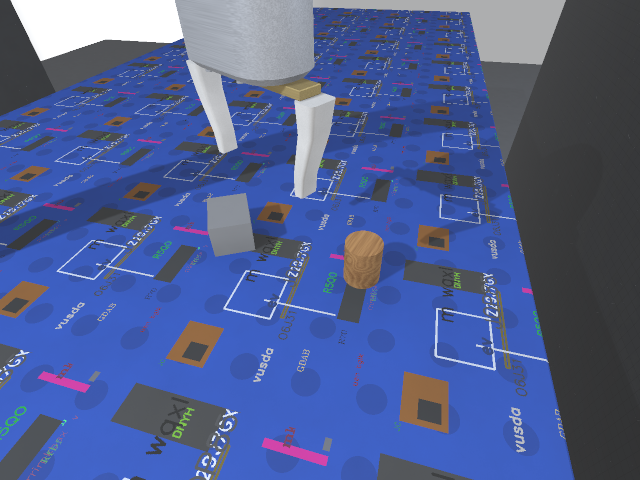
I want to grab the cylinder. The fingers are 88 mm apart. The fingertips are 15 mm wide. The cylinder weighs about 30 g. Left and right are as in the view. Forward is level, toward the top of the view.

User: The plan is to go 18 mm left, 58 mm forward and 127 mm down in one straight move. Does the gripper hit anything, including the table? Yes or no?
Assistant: Yes
